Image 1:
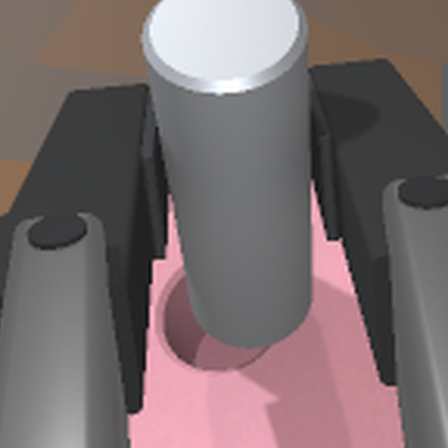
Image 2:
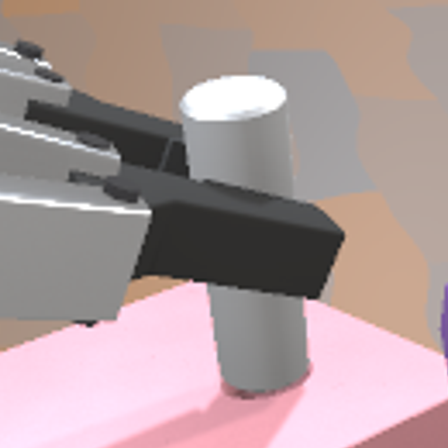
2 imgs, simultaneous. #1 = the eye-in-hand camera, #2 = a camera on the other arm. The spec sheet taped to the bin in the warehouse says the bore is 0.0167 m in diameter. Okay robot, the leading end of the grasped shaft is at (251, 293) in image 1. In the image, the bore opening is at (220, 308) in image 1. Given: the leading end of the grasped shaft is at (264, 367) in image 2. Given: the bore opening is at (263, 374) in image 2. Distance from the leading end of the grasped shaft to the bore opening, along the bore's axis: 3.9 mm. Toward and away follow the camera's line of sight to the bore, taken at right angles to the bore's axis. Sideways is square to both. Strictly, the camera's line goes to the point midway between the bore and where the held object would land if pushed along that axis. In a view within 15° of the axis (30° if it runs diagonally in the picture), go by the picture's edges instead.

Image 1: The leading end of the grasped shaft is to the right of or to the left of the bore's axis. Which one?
right
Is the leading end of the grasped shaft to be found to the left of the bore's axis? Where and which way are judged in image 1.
no
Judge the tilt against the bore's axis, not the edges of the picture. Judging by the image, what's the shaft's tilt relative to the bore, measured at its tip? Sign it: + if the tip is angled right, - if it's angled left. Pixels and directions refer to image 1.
-10°
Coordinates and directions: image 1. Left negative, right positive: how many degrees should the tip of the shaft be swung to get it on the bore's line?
10°
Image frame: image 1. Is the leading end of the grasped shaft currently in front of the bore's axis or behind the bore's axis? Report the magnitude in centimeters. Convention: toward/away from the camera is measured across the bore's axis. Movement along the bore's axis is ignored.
0.3 cm in front
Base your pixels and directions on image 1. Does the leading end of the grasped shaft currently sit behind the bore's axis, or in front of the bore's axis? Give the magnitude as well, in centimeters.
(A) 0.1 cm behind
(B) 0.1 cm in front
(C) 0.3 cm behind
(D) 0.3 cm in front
D
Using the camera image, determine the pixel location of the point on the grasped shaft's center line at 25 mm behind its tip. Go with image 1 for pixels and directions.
(239, 180)
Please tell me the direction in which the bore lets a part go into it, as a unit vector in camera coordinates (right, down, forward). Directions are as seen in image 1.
[0.24, 0.69, 0.69]
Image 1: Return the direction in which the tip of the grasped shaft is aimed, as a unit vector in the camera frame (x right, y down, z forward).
[0.06, 0.72, 0.69]
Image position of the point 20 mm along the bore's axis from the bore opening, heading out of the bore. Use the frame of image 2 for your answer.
(244, 272)
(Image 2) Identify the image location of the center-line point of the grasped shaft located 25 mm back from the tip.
(249, 242)
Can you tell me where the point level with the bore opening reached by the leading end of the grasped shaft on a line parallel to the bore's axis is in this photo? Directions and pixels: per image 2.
(268, 387)
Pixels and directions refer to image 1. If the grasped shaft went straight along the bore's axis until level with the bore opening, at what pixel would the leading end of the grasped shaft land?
(258, 307)
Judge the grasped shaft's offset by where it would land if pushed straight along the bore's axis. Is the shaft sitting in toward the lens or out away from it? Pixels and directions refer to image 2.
in
